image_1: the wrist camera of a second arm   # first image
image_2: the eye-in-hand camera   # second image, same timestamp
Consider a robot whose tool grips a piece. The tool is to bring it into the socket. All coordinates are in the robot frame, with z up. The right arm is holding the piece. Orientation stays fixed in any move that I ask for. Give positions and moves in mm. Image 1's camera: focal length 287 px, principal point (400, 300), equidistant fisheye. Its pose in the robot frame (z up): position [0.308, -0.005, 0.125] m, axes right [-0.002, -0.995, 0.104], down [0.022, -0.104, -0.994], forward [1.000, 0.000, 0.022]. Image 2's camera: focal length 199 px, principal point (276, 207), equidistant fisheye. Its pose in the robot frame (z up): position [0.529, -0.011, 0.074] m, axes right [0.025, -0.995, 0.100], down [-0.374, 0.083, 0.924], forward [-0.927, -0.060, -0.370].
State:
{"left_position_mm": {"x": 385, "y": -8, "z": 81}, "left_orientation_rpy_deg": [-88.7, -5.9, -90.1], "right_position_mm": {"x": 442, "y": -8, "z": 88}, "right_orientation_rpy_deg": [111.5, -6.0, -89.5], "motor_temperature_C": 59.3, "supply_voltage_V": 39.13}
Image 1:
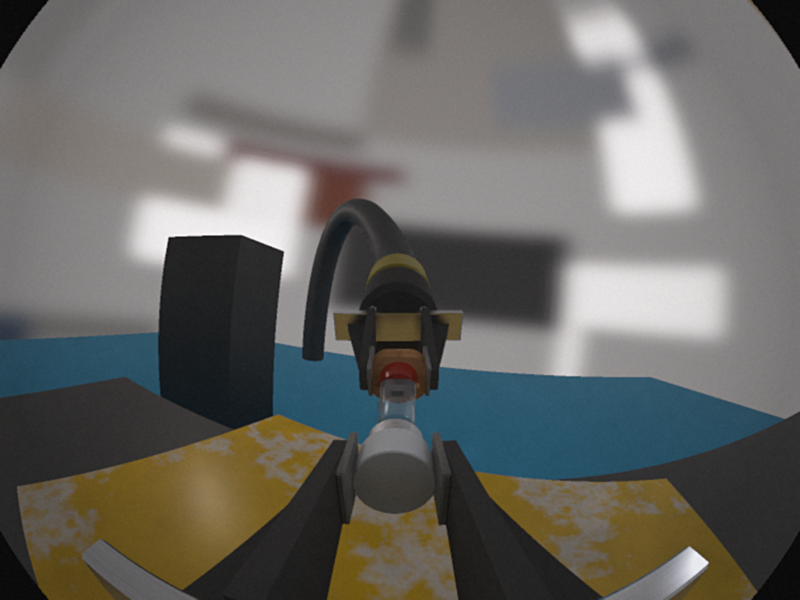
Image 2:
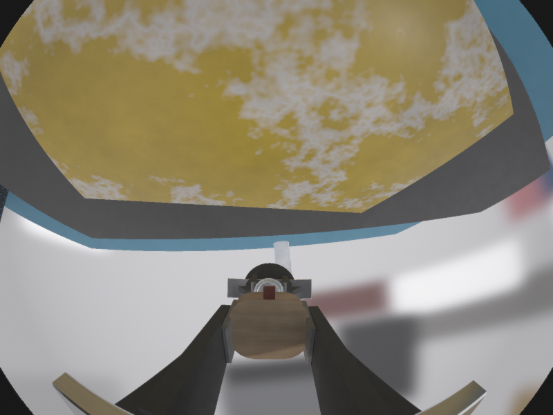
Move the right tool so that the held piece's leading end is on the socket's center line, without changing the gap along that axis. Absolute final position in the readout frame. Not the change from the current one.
{"x": 442, "y": -8, "z": 88}
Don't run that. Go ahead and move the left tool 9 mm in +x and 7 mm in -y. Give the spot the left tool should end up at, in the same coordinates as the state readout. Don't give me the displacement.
{"x": 394, "y": -15, "z": 81}
